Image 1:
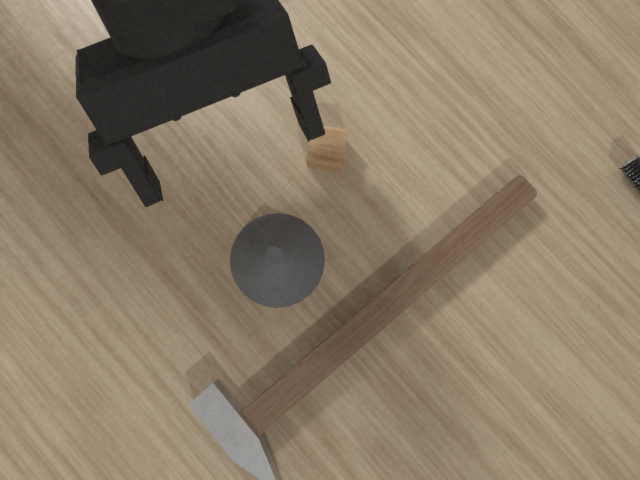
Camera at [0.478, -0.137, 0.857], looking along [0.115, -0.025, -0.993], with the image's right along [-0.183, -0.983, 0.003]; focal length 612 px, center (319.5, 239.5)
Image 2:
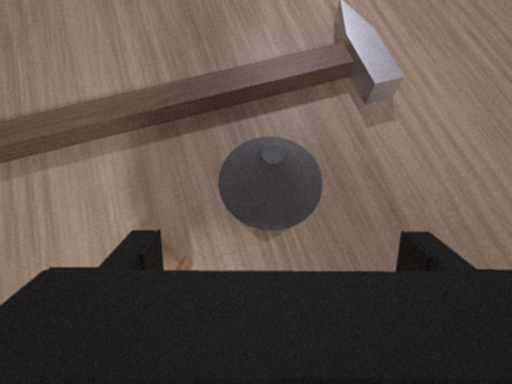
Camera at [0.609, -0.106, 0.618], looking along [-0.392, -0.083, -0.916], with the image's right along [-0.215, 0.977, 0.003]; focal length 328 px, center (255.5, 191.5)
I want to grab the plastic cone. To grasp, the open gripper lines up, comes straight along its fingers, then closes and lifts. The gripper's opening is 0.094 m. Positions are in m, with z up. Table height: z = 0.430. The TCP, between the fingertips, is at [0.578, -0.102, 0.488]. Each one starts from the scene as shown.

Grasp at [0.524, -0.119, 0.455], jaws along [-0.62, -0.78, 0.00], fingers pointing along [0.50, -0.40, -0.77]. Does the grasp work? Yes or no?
No

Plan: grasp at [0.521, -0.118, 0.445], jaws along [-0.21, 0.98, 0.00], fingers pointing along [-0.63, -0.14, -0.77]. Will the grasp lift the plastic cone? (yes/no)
no

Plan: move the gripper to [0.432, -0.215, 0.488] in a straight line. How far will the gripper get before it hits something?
All the way
